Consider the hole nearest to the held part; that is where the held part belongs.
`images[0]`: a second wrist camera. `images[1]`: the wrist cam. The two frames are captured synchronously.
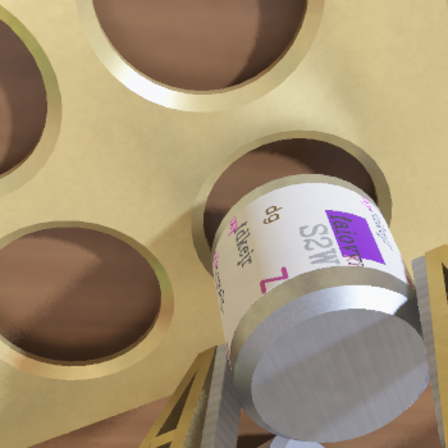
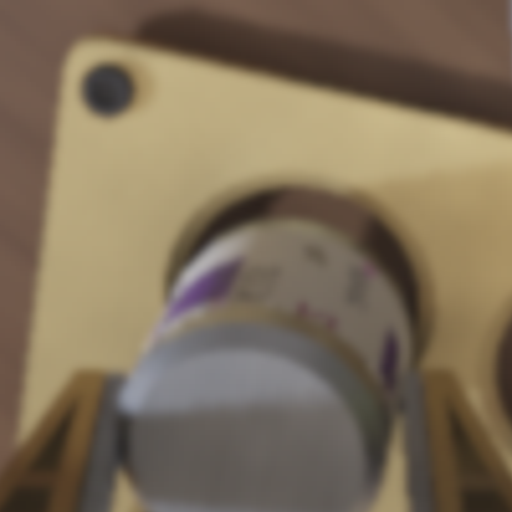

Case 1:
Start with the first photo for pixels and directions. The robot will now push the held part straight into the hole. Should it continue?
Yes. It's lined up and straight, so push it straight in.
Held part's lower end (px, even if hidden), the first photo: [298, 245]
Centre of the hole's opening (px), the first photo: [293, 223]
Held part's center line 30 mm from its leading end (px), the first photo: [339, 374]
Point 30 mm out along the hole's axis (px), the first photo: [331, 343]
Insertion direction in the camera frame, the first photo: [-0.20, -0.65, 0.74]
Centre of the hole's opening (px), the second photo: [298, 303]
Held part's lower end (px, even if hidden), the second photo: [293, 325]
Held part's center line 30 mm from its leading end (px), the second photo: [248, 453]
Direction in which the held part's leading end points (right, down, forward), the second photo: [0.15, -0.44, 0.89]
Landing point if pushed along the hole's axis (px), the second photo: [301, 303]
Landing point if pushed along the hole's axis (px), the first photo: [291, 224]
